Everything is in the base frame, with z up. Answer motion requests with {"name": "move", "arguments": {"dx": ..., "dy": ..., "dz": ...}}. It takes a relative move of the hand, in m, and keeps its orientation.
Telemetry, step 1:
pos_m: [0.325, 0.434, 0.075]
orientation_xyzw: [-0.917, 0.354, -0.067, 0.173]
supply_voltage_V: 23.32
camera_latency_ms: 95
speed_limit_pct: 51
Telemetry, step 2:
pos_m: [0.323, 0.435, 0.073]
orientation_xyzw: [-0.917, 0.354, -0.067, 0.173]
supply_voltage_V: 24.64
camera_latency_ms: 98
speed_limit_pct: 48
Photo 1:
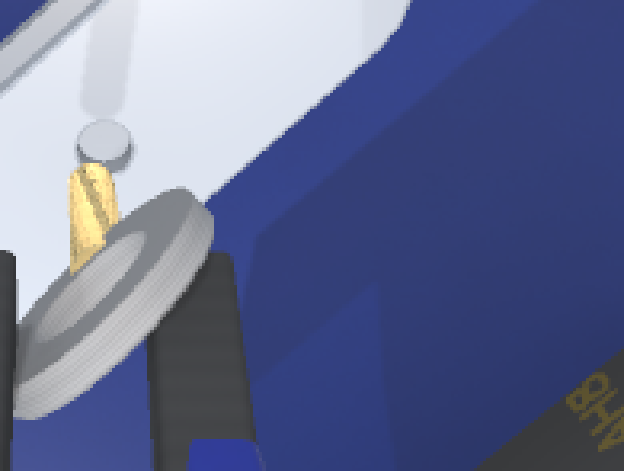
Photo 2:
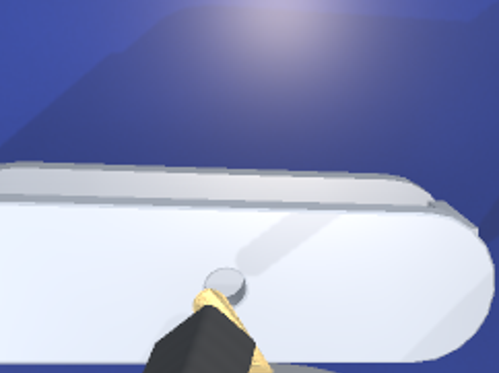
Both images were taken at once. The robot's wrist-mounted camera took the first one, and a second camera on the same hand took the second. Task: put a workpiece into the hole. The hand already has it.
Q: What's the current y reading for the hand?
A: 0.435

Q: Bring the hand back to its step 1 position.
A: {"name": "move", "arguments": {"dx": 0.002, "dy": -0.001, "dz": 0.002}}

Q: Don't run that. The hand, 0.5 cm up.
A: {"name": "move", "arguments": {"dx": 0.000, "dy": 0.000, "dz": 0.005}}
